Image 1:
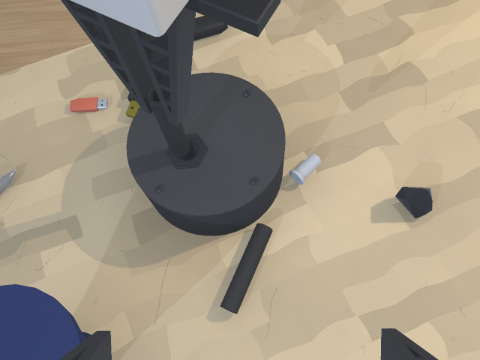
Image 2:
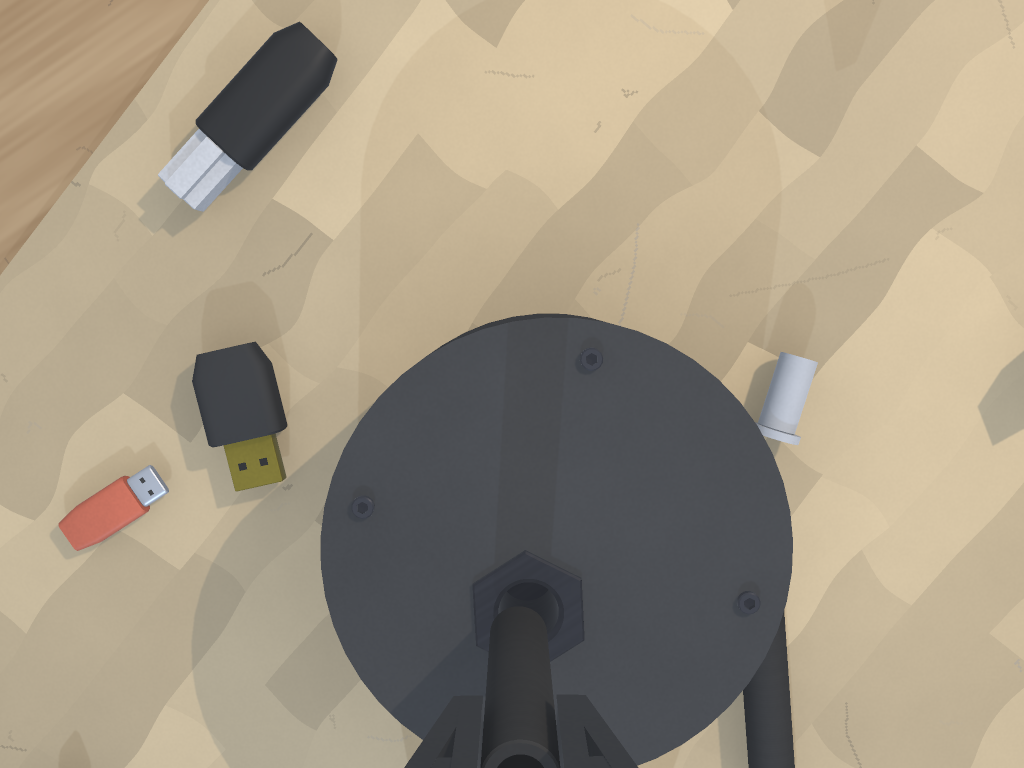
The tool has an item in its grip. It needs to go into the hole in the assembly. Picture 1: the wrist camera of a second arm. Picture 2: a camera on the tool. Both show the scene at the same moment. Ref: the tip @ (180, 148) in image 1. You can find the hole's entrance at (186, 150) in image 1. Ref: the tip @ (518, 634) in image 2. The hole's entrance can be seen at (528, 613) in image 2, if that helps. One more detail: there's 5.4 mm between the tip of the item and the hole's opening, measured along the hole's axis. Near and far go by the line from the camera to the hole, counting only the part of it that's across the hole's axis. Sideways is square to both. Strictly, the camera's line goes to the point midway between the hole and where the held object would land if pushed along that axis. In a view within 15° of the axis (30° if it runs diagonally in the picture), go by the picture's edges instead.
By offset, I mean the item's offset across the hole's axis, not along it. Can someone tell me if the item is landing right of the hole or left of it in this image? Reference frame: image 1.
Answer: It's landing left of it.
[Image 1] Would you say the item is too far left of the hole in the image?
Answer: Yes
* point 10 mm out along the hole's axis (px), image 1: (184, 142)
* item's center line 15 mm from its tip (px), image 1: (175, 136)
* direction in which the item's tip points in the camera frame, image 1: [0.05, 0.37, 0.93]
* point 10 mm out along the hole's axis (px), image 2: (529, 630)
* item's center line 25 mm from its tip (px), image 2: (519, 685)
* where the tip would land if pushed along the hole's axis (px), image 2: (518, 624)
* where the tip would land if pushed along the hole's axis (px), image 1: (181, 152)
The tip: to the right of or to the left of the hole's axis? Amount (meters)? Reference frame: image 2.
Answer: 0.002 m left
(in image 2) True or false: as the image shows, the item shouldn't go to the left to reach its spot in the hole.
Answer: True
